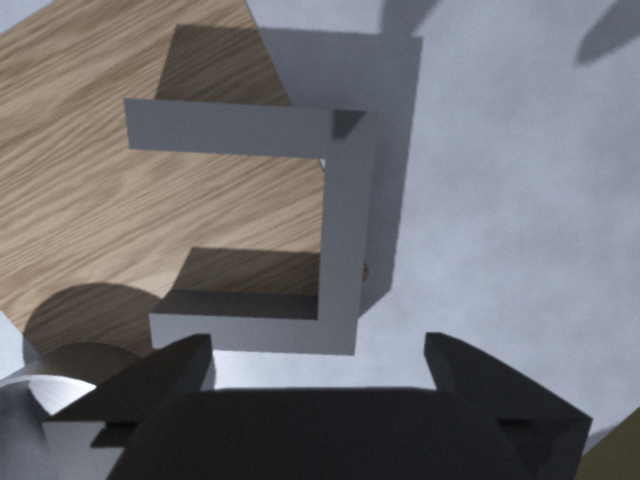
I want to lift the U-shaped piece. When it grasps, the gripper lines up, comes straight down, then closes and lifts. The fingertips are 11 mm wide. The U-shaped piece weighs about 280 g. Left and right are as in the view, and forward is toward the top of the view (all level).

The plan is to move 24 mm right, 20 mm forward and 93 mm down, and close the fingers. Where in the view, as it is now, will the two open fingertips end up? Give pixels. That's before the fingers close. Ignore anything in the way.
(288, 230) and (422, 230)

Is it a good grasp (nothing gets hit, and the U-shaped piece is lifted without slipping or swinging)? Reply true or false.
true
